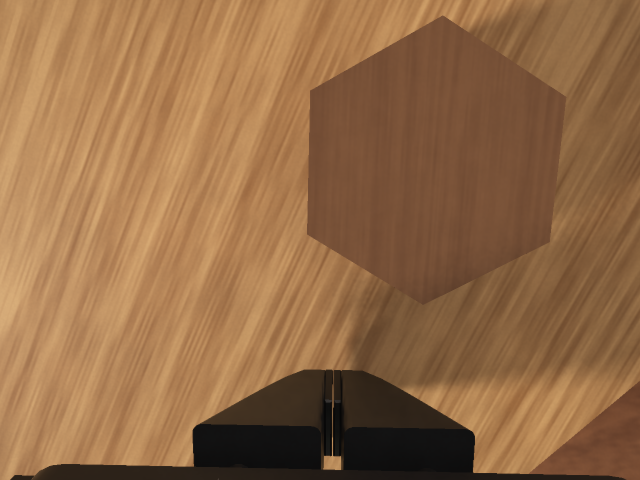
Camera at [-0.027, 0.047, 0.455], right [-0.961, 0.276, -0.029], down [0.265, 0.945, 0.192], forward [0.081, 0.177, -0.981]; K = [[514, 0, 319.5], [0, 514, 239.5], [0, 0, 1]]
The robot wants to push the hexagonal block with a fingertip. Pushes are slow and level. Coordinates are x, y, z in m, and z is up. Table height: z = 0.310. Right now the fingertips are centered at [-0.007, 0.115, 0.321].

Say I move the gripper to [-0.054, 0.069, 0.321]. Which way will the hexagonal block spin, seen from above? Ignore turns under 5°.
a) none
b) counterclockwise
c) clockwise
b

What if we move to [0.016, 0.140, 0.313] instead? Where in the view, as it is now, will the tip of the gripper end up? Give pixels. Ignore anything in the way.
[285, 470]

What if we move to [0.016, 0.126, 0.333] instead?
[263, 473]
